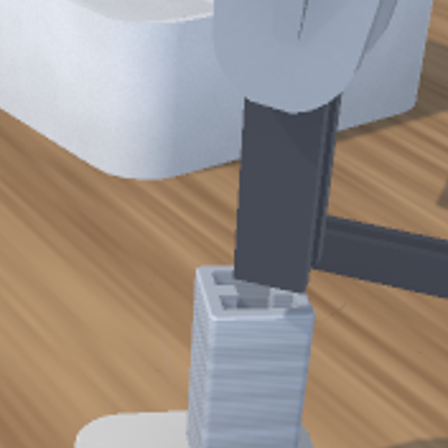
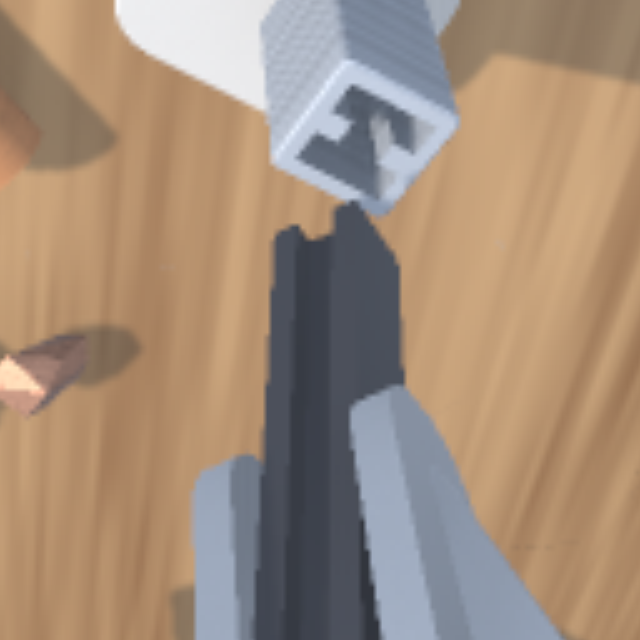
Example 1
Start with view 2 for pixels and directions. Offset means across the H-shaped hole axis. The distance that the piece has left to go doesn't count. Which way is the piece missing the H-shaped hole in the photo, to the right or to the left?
It's missing it to the left.

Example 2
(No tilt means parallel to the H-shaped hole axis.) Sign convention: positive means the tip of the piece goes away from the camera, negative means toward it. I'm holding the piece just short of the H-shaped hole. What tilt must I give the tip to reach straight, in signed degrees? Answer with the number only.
3

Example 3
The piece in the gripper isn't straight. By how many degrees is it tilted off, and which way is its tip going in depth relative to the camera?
3°, tip toward the camera

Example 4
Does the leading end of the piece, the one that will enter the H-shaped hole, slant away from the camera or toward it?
toward

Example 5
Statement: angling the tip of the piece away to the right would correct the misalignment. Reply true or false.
false

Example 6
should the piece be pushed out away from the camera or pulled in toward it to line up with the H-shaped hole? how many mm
pulled in toward the camera, 7 mm

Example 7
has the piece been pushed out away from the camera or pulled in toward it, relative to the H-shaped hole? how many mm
pushed out away from the camera, 7 mm

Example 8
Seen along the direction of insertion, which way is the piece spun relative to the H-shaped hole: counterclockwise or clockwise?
It's spun clockwise.

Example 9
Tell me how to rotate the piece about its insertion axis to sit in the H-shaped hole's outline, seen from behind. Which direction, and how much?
Counterclockwise, 27 degrees
